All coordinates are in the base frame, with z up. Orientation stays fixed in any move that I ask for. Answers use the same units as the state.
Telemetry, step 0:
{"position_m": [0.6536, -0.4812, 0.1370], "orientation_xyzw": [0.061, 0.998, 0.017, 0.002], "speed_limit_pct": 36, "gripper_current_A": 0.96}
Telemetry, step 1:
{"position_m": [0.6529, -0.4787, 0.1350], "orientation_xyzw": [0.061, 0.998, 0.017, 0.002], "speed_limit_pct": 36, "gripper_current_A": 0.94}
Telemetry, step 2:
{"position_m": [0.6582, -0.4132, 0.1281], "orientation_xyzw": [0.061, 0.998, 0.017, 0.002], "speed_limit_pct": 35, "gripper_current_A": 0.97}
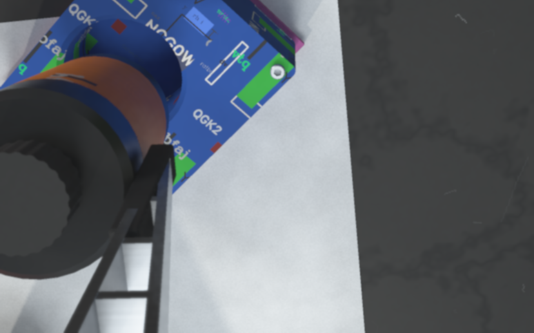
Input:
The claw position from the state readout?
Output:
[0.6582, -0.4132, 0.1281]
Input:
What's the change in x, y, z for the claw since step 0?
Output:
[0.0046, 0.0680, -0.0089]
